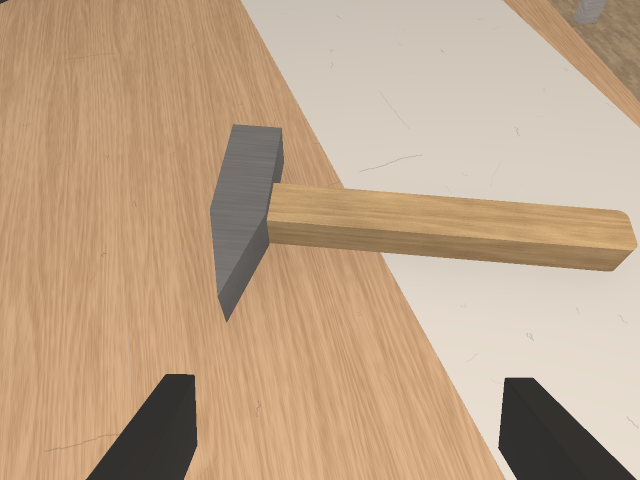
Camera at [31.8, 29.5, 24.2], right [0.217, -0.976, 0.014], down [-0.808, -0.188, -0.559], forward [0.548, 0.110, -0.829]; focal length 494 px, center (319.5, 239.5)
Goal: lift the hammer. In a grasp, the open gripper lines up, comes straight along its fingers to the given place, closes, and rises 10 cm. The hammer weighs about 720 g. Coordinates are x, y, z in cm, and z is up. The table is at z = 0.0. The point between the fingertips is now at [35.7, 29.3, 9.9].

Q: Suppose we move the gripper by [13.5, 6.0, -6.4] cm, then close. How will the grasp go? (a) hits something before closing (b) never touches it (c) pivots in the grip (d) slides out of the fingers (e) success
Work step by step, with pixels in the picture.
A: Open fingertips: [202, 174] and [358, 176]
Their height above the table: 3.5 cm
Way in: clear.
The fingers overlap it by 0.4 cm from their tips.
Width at the pads: 2.9 cm
Once gripped, the pads press on it head-on.
Weight: about 720 g
Center of mass: [266, 204]
The pads can hold that.
Answer: e
